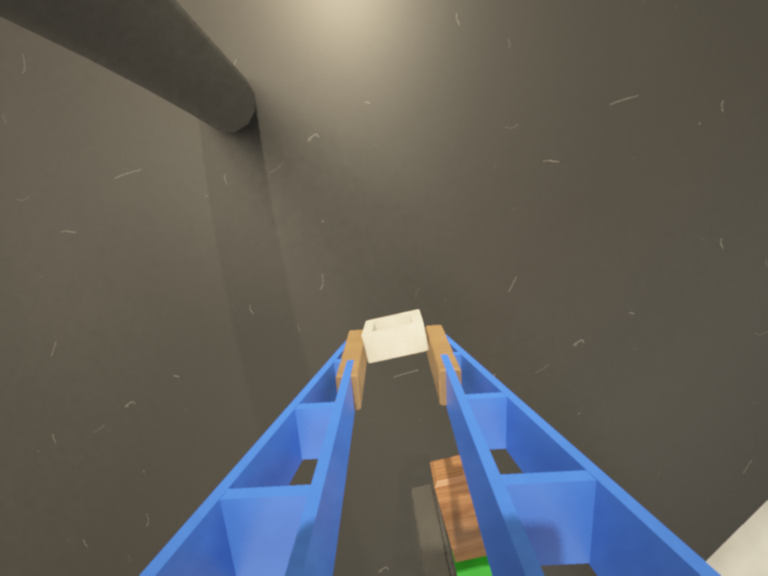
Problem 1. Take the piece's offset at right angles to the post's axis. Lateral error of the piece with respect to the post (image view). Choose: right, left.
Left

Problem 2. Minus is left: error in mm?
-7.2 mm

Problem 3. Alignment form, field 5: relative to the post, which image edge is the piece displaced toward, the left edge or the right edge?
Left edge

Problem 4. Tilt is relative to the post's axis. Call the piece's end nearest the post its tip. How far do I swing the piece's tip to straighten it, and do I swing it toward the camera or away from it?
5.8°, away from the camera

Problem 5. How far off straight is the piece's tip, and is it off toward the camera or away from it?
5.8°, toward the camera

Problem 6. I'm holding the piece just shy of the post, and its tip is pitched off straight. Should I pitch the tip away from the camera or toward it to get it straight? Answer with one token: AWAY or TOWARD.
AWAY

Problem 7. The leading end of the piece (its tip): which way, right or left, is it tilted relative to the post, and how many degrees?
Left, 2.1°
